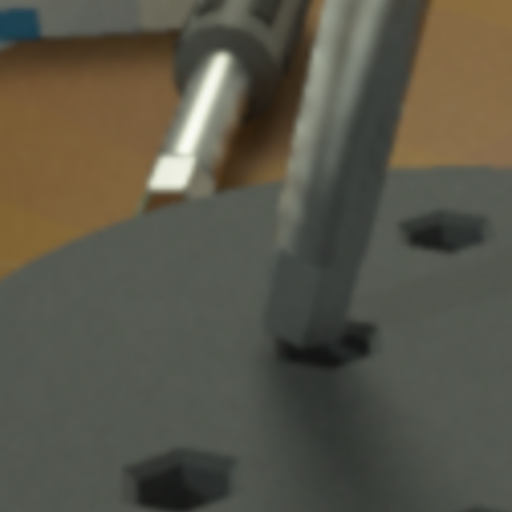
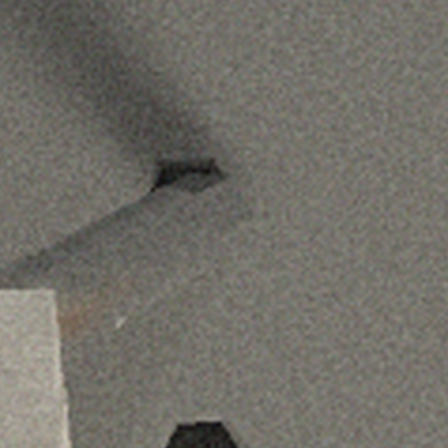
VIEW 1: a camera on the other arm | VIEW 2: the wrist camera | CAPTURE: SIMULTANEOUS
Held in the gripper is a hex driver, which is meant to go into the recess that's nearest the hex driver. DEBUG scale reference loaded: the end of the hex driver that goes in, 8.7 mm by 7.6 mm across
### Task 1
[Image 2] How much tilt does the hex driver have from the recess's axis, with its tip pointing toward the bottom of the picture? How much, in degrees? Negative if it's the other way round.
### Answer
2
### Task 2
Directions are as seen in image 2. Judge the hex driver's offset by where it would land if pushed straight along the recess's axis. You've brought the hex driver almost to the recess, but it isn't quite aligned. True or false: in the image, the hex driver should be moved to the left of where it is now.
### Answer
True
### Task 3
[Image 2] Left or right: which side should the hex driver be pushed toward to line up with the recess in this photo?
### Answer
left
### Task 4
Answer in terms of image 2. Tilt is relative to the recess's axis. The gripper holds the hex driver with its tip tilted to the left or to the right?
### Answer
The tip is tilted to the right.
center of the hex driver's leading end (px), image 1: (300, 324)
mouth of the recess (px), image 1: (327, 342)
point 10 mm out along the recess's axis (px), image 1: (320, 247)
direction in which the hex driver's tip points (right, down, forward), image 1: [-0.29, 0.74, 0.61]
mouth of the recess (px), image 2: (186, 208)
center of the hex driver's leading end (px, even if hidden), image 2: (214, 211)
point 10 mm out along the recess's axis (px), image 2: (178, 233)
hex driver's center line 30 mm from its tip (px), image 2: (82, 285)
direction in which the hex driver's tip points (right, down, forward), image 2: [0.24, -0.29, 0.93]
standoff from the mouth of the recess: 1.3 mm
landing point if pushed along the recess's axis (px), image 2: (215, 208)
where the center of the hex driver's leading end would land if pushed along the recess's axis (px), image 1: (301, 337)
